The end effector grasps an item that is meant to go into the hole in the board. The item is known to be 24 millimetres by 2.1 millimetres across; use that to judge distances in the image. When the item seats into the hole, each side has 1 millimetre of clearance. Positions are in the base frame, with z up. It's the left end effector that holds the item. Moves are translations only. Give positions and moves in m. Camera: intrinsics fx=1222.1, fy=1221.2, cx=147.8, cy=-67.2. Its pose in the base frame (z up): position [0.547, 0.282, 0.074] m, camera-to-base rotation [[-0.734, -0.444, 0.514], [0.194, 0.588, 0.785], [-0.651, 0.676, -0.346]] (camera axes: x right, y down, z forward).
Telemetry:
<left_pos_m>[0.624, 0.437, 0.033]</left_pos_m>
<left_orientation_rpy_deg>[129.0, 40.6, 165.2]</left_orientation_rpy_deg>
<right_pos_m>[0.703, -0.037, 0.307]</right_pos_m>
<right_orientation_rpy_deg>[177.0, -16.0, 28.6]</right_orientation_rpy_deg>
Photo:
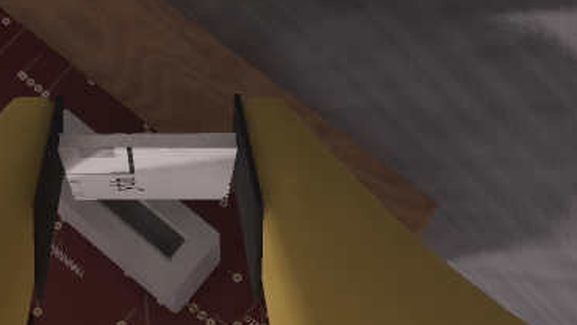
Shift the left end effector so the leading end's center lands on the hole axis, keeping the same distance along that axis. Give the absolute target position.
[0.629, 0.436, 0.036]
